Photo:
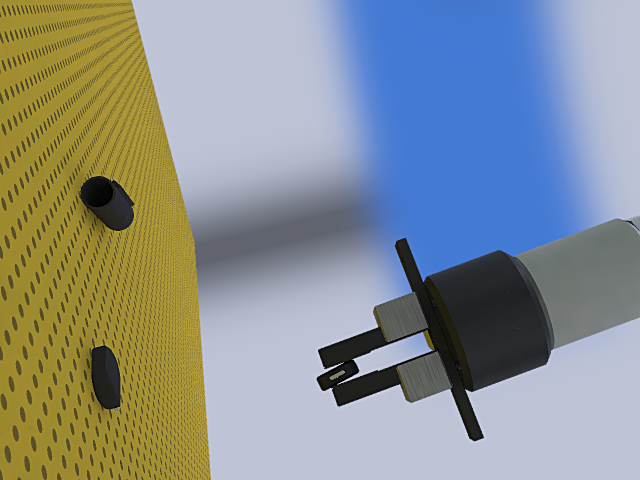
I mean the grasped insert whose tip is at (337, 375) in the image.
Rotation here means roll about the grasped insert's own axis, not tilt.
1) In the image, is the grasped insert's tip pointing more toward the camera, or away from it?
Toward
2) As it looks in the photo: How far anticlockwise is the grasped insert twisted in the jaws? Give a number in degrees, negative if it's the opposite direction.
8
